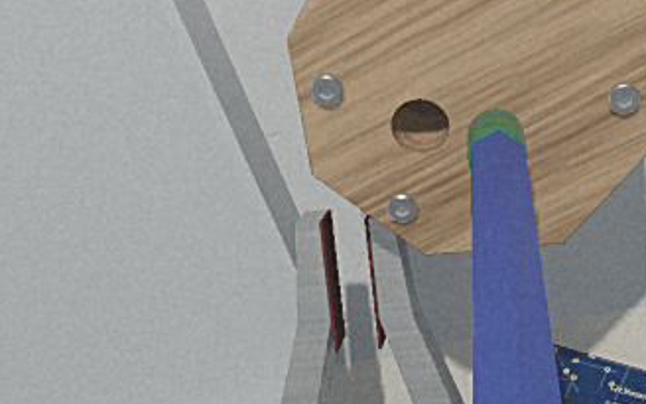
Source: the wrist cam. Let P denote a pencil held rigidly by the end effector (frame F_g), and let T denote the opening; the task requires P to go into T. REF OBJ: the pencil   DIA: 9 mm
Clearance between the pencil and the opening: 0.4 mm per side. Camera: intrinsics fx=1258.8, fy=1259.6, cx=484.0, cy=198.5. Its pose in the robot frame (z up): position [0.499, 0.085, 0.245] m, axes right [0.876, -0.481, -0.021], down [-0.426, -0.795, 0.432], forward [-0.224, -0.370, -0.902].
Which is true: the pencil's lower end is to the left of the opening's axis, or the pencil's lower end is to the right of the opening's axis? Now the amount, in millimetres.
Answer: 12.2 mm right
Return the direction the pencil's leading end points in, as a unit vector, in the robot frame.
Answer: [-0.08, -0.07, -0.99]
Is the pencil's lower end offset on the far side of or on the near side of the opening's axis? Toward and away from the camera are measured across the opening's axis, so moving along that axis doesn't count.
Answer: near side
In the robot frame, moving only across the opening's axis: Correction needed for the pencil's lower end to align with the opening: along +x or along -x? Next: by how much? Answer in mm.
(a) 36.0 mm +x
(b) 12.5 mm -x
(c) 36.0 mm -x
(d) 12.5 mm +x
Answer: b
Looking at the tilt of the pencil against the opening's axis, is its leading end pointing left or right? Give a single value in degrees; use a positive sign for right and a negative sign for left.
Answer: -1
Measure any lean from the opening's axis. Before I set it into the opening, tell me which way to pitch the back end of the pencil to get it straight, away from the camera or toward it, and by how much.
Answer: Away from the camera by 6°
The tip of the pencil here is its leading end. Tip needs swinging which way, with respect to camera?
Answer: Toward the camera.
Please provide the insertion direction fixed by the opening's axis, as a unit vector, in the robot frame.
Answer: [0.00, 0.00, -1.00]
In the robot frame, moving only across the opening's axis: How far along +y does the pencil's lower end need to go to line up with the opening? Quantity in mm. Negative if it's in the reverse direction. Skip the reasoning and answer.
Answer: 3.4
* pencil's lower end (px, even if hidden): (495, 134)
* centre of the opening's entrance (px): (420, 126)
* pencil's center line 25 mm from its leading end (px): (499, 186)
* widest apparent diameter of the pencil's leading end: 44 px
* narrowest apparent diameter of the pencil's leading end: 42 px
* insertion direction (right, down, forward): [0.02, -0.43, 0.90]
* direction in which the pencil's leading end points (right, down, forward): [-0.01, -0.34, 0.94]
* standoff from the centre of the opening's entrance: 10.4 mm
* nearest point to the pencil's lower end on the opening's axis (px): (415, 151)
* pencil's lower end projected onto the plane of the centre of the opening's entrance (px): (496, 110)
